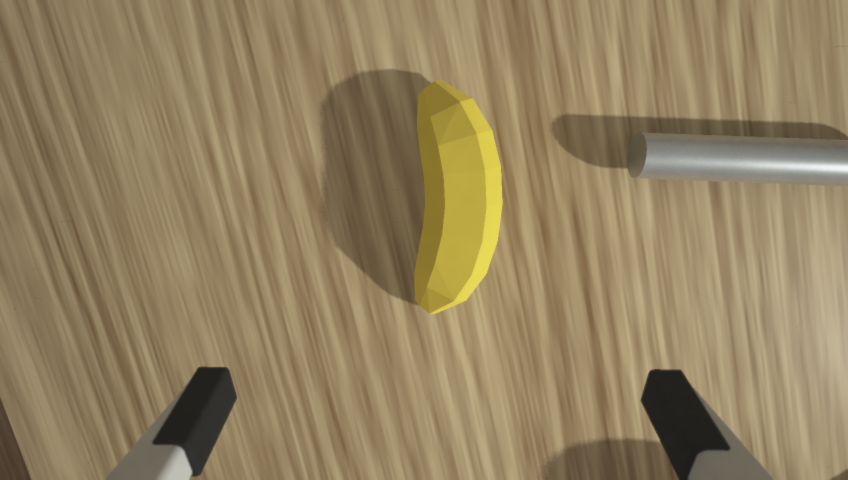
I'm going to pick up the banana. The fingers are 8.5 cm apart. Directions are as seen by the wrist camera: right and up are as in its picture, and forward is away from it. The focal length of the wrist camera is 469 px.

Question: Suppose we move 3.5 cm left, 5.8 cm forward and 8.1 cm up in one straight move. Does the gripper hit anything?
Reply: No.

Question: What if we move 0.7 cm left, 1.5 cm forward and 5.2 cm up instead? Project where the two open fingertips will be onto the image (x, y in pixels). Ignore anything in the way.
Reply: (229, 148) and (582, 146)

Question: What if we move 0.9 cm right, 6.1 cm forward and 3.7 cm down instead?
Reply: (333, 435) and (585, 438)
